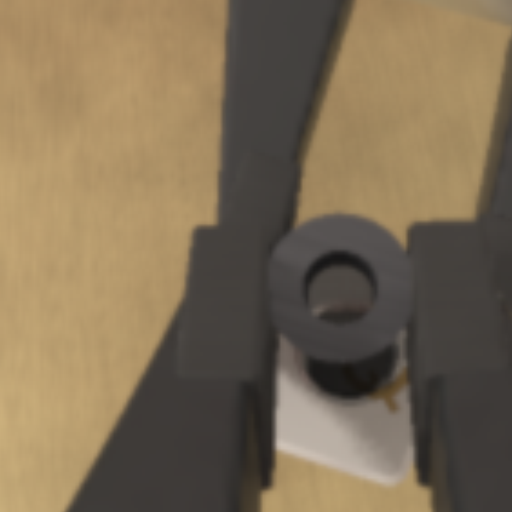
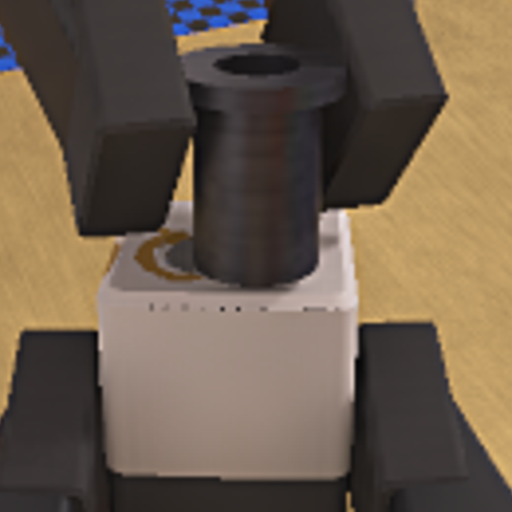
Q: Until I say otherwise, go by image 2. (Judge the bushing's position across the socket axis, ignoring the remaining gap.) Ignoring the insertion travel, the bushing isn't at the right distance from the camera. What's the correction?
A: Move it farther from the camera.
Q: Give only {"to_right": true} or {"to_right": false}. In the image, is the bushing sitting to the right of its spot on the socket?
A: {"to_right": true}
